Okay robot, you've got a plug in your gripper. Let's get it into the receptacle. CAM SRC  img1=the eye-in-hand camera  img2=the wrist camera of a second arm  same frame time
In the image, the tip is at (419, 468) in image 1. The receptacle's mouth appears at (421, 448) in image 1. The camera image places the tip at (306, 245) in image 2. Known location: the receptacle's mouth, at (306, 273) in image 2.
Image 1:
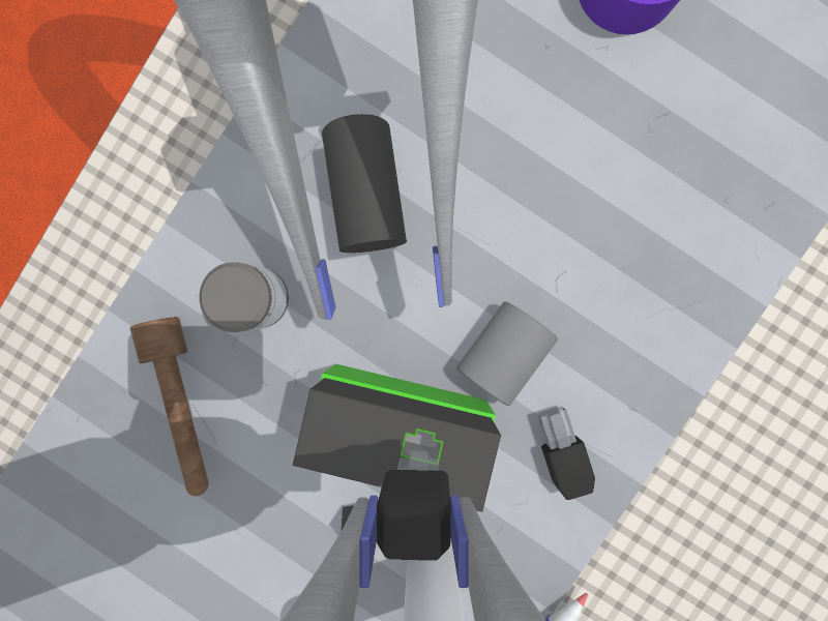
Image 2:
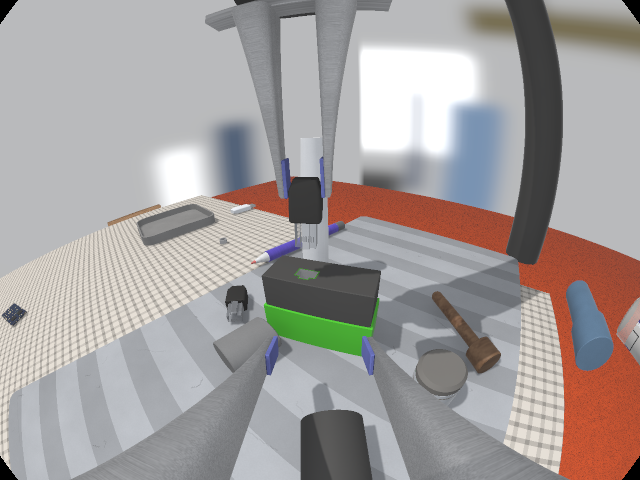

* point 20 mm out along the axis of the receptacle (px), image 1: (421, 471)
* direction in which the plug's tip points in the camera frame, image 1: [0.05, -0.04, 1.00]
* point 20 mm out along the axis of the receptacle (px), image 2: (305, 243)
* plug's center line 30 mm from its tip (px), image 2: (305, 192)
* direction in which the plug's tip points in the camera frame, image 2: [-0.01, 0.91, 0.41]
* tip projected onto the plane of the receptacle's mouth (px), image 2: (308, 273)
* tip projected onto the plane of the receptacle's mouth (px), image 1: (419, 447)
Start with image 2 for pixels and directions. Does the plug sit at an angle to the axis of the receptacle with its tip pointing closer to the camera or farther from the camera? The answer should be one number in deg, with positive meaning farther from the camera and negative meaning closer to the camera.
-1
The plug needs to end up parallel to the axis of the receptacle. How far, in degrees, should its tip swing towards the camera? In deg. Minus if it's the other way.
-1
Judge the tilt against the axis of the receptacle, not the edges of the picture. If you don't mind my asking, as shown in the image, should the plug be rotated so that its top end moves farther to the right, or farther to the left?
Its top end should move 2° farther to the left.
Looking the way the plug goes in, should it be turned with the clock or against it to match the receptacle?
With it
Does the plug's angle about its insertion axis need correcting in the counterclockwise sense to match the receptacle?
No.
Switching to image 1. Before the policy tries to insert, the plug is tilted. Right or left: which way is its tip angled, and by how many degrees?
Right, 2 degrees
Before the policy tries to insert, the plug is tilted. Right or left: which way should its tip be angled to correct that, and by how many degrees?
Left, 2 degrees
